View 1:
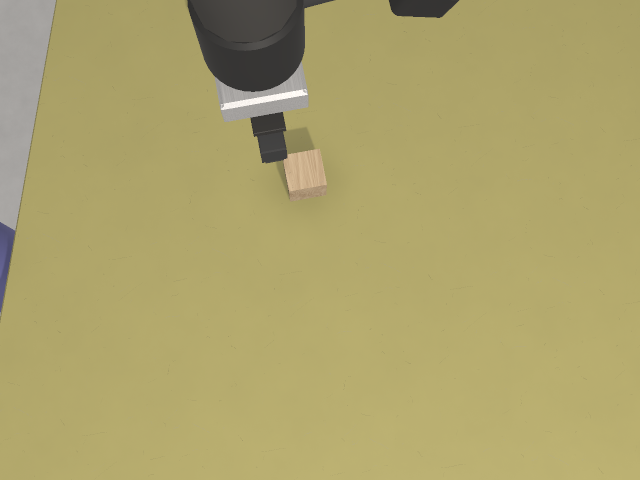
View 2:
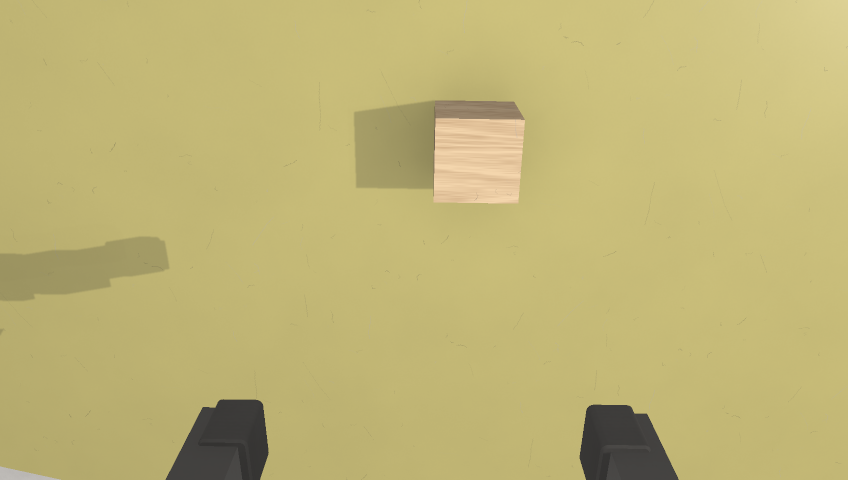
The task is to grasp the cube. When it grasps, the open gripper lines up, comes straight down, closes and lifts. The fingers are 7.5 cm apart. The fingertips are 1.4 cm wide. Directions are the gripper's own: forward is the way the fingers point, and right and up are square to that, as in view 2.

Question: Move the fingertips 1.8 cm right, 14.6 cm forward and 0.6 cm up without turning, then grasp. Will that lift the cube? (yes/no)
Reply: yes

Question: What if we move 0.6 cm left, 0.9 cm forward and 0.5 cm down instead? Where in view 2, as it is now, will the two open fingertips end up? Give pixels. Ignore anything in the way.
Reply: (252, 418) and (546, 422)

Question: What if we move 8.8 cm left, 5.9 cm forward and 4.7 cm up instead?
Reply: (1, 161) and (255, 164)

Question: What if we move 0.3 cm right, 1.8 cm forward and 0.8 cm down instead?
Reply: (298, 404) and (576, 408)
